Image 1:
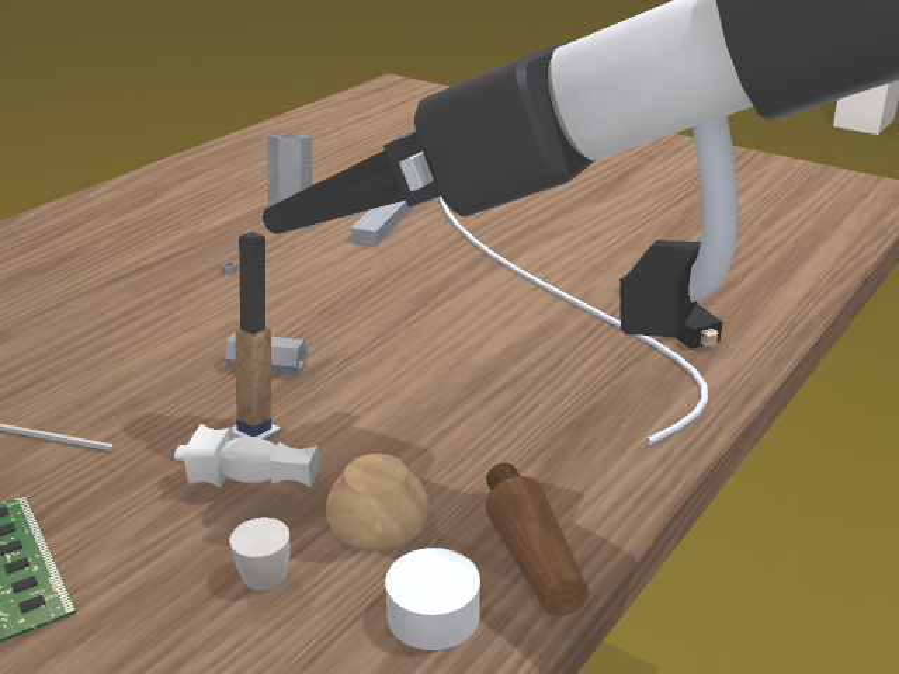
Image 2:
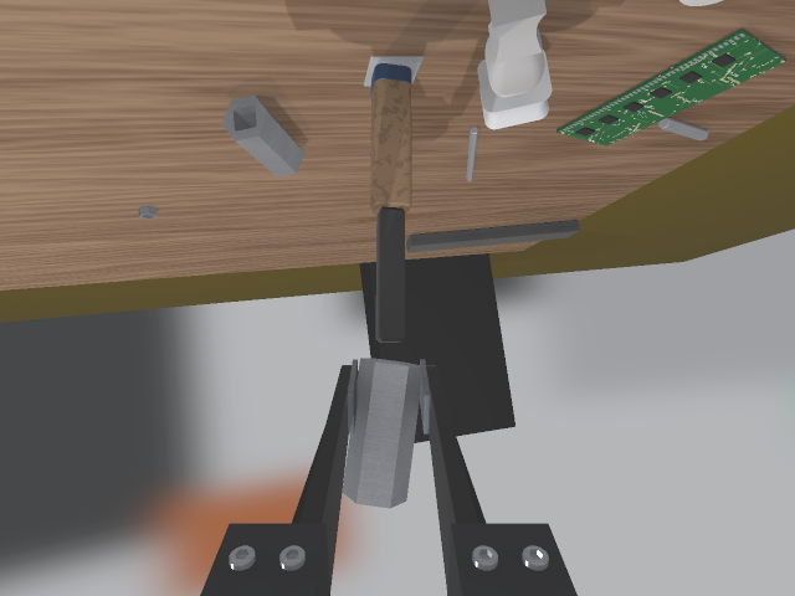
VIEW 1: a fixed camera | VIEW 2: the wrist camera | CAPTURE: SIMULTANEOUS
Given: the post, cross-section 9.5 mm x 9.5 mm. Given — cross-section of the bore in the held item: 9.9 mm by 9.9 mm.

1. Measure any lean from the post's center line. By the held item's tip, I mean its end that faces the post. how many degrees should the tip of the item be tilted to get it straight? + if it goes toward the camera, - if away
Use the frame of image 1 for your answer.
-9°
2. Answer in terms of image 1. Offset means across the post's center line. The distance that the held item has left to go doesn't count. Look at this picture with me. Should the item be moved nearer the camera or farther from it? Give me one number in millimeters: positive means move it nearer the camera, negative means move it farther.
-12 mm
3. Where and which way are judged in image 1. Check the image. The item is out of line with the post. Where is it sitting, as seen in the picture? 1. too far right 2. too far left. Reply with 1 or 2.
1
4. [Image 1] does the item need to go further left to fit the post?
yes
